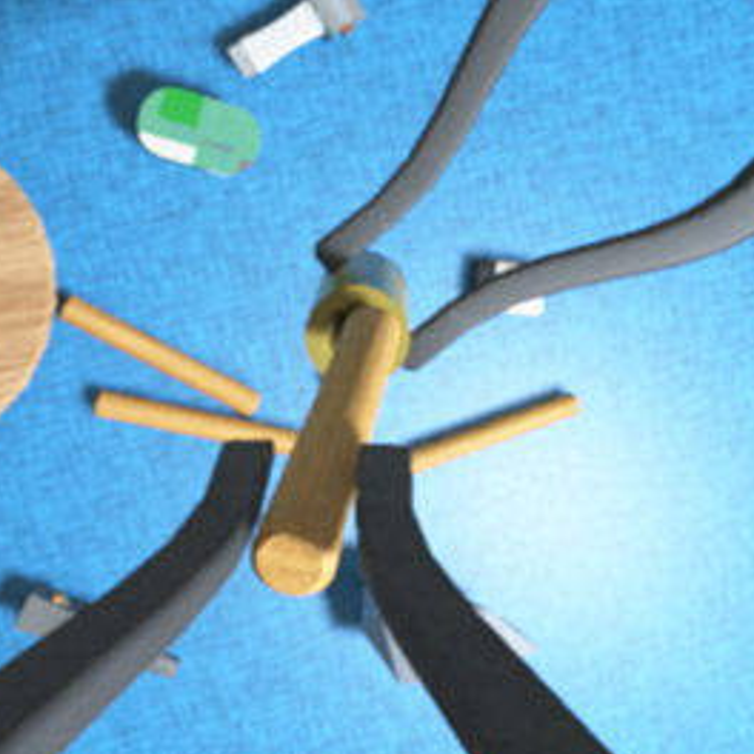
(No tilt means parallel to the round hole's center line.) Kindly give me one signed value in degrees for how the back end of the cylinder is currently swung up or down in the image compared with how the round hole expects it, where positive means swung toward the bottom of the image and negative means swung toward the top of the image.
+5°
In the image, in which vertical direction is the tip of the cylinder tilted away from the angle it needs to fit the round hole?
Up
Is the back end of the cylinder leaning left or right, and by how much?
Left, 5°
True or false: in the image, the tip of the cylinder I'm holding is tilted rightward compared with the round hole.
True
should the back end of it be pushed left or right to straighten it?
right
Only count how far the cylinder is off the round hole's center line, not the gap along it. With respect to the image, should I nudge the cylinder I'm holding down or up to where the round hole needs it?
down
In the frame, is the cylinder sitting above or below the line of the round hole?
Above
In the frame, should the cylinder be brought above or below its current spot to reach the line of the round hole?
Below
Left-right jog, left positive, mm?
3.4 mm
